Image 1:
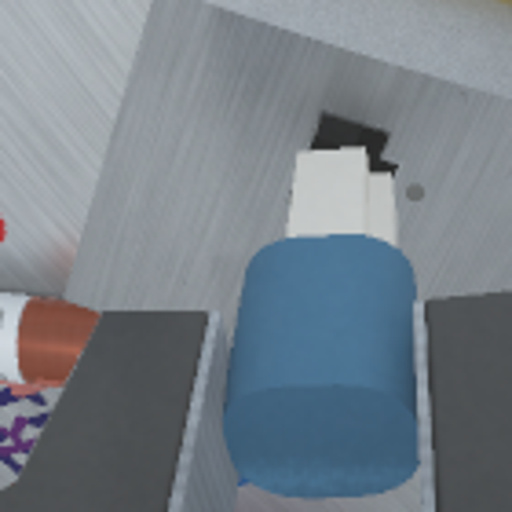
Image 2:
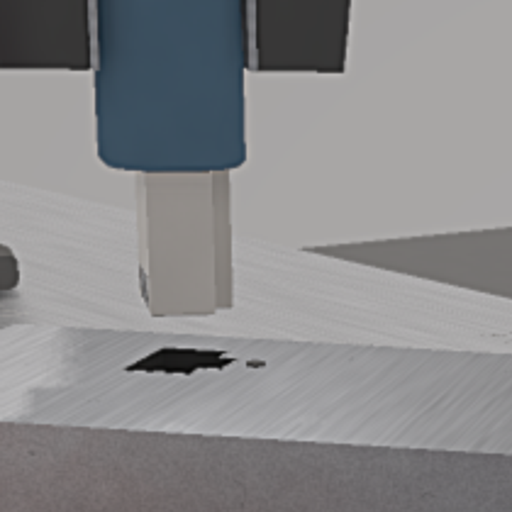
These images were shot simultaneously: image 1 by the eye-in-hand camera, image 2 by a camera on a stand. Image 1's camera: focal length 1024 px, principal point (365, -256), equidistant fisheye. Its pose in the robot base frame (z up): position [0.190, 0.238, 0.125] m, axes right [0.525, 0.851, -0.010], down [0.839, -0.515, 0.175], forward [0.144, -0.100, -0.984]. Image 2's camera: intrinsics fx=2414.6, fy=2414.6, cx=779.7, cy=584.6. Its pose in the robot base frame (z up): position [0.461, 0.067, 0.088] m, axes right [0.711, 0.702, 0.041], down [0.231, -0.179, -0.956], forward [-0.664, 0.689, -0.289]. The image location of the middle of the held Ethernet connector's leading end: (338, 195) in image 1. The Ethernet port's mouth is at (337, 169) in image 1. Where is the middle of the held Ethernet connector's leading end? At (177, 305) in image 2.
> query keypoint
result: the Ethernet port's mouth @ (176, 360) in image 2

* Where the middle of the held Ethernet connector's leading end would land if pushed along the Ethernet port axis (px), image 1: (340, 164)
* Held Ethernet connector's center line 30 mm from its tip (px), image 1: (324, 415)
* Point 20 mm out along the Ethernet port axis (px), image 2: (170, 170)
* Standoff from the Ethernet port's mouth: 5.8 mm
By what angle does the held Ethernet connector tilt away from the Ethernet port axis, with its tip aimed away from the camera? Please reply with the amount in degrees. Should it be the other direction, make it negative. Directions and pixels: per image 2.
0
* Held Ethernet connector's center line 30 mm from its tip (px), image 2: (166, 14)
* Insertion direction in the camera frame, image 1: [0.01, -0.18, 0.98]
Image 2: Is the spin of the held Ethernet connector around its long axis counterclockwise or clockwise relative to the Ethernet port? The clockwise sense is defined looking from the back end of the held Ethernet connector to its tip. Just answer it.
Counterclockwise
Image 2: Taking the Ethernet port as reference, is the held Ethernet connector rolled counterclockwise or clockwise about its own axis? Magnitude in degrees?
Counterclockwise, 26°
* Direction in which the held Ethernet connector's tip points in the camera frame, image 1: [0.01, -0.18, 0.98]
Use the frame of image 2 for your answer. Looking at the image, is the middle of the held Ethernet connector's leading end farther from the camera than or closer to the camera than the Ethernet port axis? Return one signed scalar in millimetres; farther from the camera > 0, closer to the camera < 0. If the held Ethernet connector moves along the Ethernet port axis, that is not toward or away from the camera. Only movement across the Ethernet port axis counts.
+0.7
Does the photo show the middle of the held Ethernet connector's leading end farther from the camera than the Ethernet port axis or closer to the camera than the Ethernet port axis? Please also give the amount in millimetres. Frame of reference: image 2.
Farther, 0.7 mm
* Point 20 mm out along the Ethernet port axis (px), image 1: (329, 291)
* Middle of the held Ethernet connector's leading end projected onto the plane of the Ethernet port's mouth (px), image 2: (179, 359)
